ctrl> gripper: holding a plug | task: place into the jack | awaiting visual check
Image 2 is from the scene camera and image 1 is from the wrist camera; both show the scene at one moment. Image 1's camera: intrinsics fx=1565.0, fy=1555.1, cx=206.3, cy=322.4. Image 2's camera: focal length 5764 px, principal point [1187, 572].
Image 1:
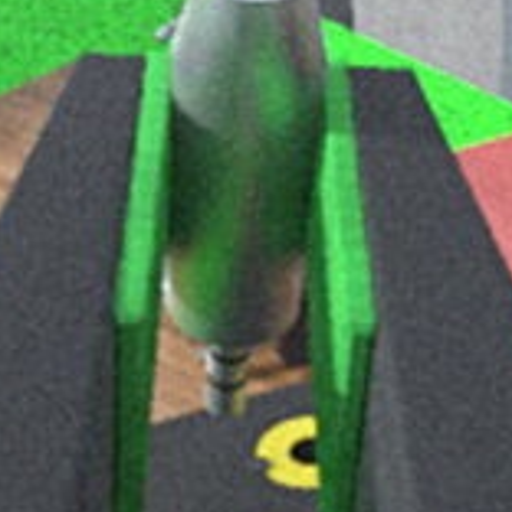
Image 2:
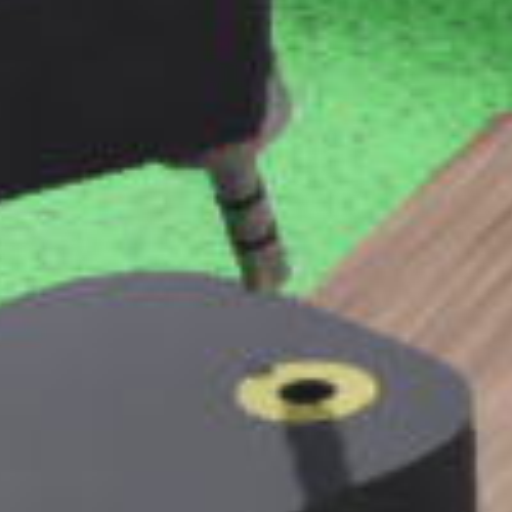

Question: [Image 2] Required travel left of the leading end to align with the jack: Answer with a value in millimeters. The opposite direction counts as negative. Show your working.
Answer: Leading end at [269, 283], jack at [306, 392]
Gap along the axis ≈ 5.3 mm
Pushed straight in, it lands at [274, 352]
Its miss has a component of 29.9 px left
Scale that way ≈ 14.52 px/mm
Offset = 29.9 / 14.52 = 2.1 mm
Answer: -2.1
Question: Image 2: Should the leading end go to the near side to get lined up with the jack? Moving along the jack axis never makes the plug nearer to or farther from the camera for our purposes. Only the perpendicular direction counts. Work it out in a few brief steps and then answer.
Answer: Image 2: leading end at [269, 283], jack at [306, 392]
Image 1: leading end at [225, 405], jack at [312, 451]
Let g be the gap along the axis, d the offset away from image 2's camera, and s the offset to the right in image 2
s ≈ -2.1 mm
In image 2 it looks 7.7 mm out along the axis: 0.91 g + 0.42 d = 7.7
In image 1 it looks -7.1 mm across the axis (right is positive): -0.93 d + 0.36 s = -7.1
Solving: g = 5.3 mm, d = 6.8 mm
Answer: Yes
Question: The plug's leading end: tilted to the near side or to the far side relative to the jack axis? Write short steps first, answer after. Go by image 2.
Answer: If it were straight, the plug would be seen about 66° from end-on
It's seen about 54° from end-on
Its back end leans 66 - 54 = 12° to the near side, so its leading end points to the far side
Answer: Far side
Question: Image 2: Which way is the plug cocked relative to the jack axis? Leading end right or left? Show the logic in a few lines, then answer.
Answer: Leading end at [269, 283]
10 mm back along its center line: [232, 170]
If it were straight, that would be at [261, 151]
The difference has a component of 29.6 px left
At about 14.72 px/mm, that's 29.6 / 14.72 = 2.0 mm
Its back end leans asin(2.0 / 10) = 12° that way, so its leading end points right
Answer: Right
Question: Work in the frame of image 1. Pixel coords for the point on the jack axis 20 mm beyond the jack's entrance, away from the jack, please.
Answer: [297, 257]
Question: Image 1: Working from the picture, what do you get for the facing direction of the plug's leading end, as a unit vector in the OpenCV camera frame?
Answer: [-0.03, 0.65, 0.76]
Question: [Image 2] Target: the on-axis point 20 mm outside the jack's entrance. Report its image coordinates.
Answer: [290, 124]
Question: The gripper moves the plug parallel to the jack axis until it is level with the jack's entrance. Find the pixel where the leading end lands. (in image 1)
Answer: [230, 453]
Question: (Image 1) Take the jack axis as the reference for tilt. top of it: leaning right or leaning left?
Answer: right
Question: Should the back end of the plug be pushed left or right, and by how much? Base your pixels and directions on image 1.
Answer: Left, 7°
